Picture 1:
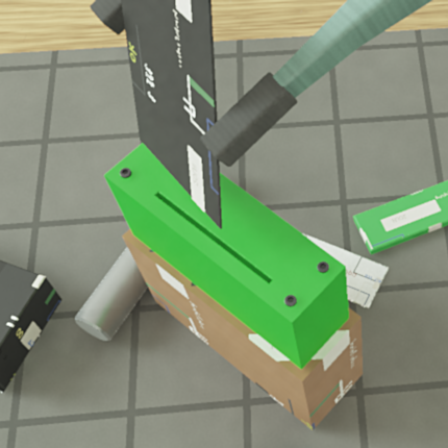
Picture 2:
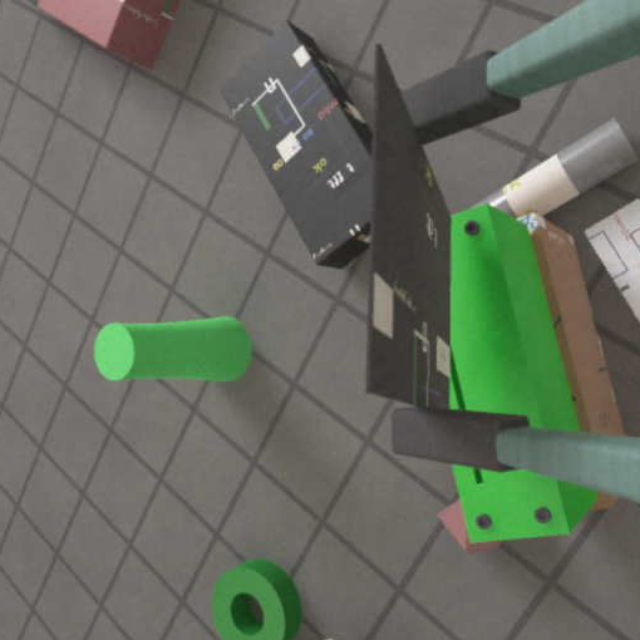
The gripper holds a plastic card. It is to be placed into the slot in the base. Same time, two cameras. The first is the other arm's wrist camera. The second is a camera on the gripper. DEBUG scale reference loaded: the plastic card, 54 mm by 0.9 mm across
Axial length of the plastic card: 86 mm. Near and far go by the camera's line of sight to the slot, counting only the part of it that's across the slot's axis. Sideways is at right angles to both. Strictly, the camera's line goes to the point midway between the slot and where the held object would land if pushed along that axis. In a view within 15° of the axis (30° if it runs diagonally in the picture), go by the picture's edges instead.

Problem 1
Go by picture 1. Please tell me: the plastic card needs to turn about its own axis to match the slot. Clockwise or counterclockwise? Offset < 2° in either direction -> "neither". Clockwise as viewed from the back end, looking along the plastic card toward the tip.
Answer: Counterclockwise

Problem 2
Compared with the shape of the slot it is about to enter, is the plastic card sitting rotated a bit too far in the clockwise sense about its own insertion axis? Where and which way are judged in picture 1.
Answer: Yes

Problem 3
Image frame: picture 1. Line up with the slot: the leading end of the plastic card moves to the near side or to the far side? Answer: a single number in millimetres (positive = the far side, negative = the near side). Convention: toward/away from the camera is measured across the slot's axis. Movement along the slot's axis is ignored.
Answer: -19.6

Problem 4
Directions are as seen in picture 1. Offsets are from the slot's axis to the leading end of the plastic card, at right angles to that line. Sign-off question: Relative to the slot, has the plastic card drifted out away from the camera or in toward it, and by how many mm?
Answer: Out away from the camera, 19.6 mm

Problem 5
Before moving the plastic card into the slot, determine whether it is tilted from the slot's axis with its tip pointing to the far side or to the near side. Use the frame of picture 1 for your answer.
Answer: Near side

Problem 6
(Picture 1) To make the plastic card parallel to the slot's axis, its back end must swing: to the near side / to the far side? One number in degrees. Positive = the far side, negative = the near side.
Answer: -12

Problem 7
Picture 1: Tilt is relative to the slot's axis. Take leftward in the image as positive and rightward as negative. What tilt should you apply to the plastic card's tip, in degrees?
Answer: -10°
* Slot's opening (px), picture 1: x=212, y=236
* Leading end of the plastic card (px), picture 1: x=179, y=182
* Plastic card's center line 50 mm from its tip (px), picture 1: x=167, y=60
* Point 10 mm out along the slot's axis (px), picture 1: x=207, y=221
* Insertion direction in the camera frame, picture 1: [-0.03, 0.48, 0.88]
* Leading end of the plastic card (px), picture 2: x=448, y=314
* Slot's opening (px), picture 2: x=457, y=386
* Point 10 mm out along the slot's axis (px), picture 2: x=444, y=389
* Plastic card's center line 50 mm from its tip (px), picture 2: x=416, y=269
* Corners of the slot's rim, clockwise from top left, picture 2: x=432, y=295, x=438, y=293, x=482, y=481, x=476, y=482
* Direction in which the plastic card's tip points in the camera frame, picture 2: [0.30, 0.14, 0.94]
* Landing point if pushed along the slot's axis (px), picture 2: x=459, y=315
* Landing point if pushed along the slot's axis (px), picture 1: x=184, y=195
